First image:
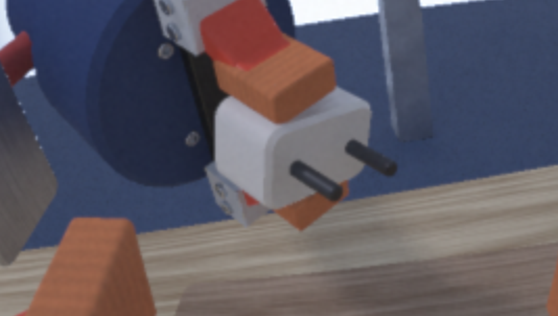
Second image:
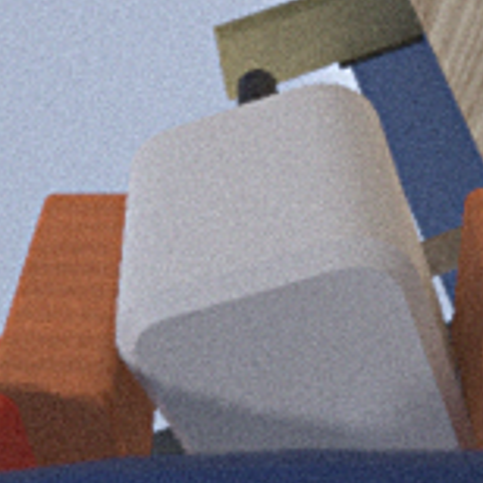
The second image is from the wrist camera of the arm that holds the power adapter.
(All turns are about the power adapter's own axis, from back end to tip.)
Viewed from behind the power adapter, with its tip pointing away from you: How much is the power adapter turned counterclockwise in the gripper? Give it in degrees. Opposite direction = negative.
+17
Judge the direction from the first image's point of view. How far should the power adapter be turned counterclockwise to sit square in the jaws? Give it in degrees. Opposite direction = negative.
+17
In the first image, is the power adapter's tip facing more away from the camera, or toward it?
toward
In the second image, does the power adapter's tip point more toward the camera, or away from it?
away
